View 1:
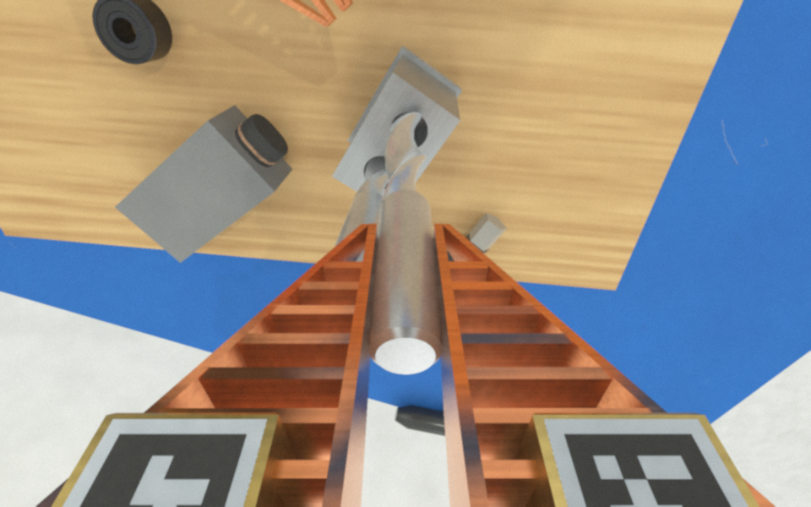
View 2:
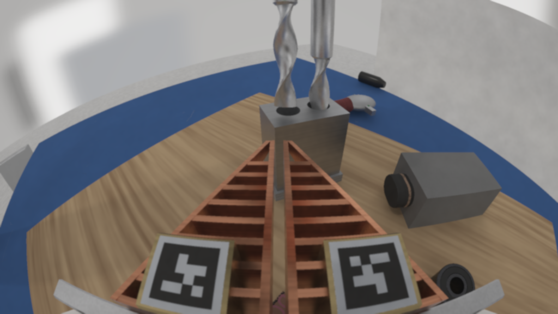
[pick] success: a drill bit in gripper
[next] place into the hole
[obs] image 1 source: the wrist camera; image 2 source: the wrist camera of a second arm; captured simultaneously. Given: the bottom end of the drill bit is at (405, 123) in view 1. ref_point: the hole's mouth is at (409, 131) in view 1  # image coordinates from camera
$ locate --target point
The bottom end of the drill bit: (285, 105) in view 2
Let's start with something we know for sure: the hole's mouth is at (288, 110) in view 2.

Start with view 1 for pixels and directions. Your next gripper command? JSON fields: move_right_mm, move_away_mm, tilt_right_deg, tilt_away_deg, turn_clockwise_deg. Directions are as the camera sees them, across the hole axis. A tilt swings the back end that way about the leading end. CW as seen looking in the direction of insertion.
{"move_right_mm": 1.7, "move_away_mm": 3.5, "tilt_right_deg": -5, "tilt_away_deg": -6, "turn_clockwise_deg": 0}
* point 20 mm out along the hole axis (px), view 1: (404, 150)
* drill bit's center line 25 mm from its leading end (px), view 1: (405, 158)
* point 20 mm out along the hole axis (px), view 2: (288, 73)
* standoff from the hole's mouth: 4 mm
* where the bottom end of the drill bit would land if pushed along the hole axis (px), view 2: (285, 113)
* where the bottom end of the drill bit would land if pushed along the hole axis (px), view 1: (406, 119)
